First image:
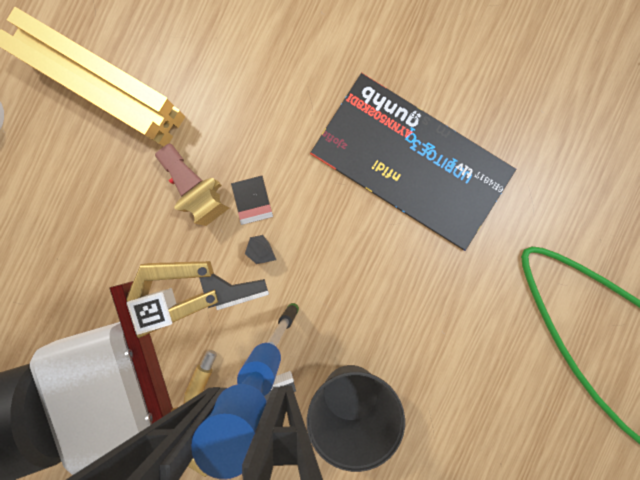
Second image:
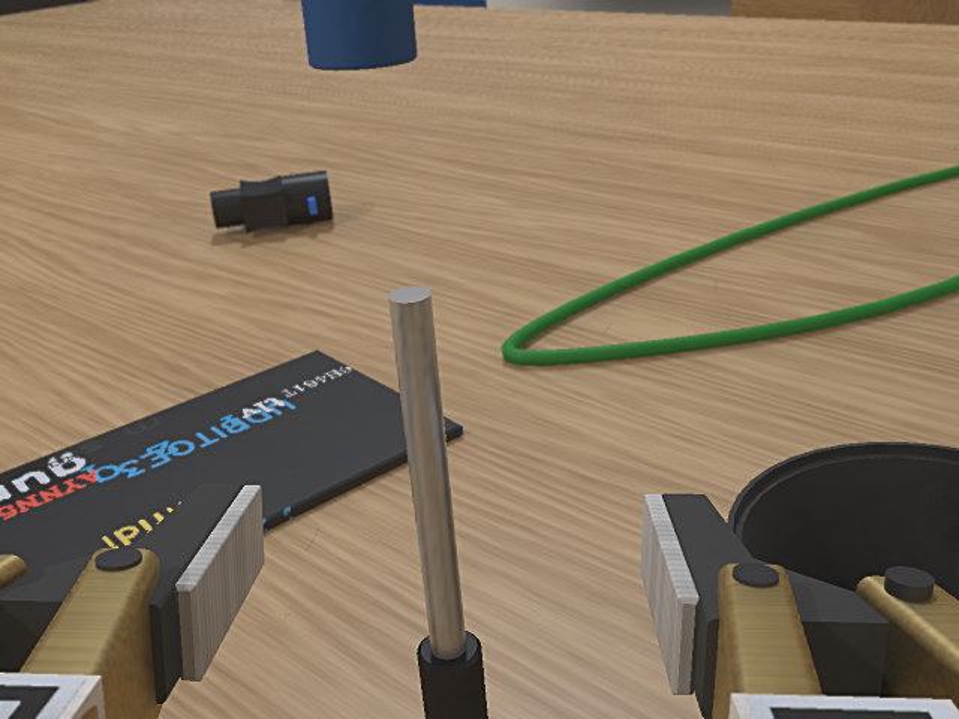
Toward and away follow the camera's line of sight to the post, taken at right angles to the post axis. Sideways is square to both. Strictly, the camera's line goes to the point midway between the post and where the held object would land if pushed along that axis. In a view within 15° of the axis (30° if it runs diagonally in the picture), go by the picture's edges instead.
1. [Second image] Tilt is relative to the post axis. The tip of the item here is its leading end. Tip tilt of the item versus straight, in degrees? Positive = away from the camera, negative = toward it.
-2°

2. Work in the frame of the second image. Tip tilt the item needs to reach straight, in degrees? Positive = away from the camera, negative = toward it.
+2°

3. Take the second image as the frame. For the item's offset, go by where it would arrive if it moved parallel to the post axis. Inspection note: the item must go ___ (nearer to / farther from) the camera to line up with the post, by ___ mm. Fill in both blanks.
Nearer to, 4.2 mm

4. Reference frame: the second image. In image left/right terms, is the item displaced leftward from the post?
Yes
